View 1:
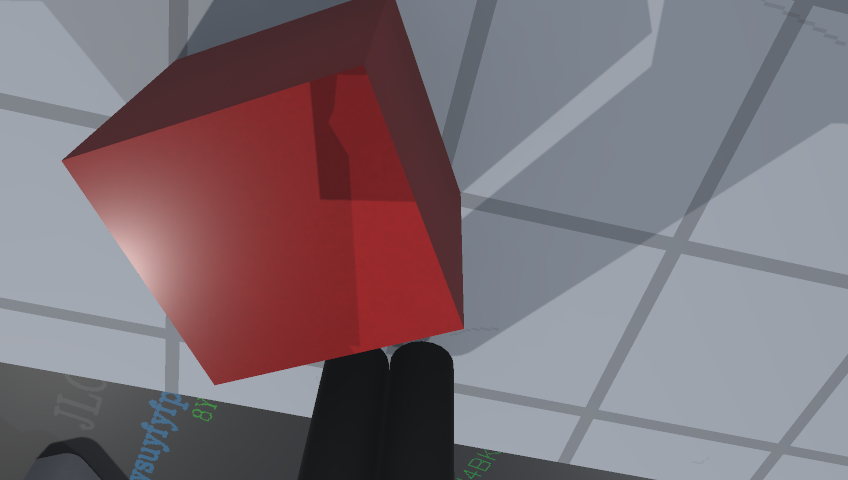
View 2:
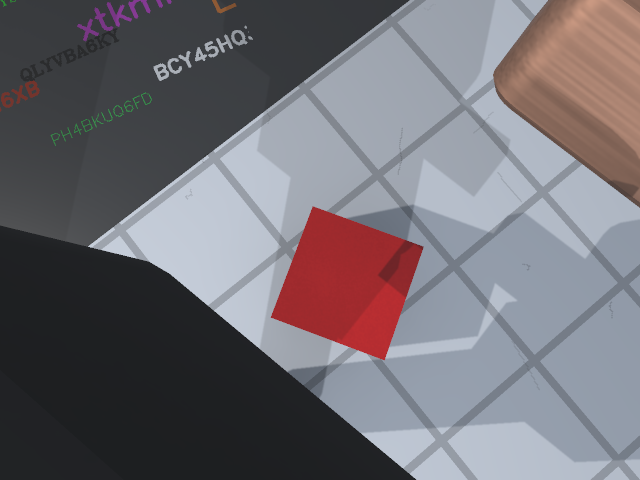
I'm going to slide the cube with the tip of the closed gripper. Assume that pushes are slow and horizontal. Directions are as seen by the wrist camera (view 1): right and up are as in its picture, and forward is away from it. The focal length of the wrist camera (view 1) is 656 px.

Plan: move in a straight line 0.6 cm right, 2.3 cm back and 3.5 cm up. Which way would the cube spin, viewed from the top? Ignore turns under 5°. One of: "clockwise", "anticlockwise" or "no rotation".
anticlockwise
